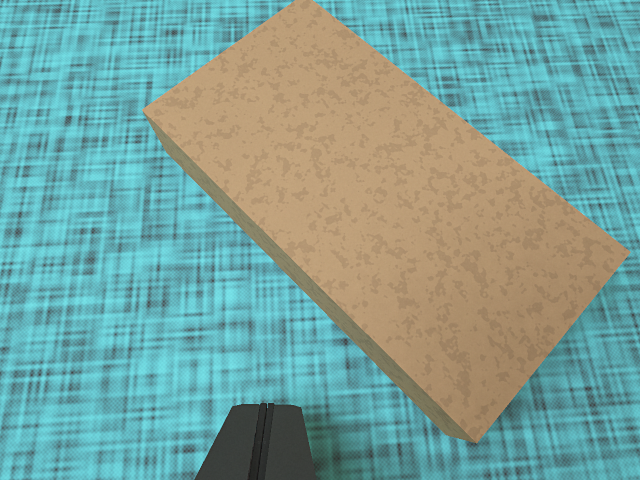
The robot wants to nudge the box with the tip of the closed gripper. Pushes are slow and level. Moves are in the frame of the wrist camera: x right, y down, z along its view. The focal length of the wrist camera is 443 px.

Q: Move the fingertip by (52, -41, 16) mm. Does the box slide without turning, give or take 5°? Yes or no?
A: No

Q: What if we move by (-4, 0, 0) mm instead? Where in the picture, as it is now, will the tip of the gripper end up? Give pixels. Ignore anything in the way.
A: (250, 413)

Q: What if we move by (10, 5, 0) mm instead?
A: (306, 432)
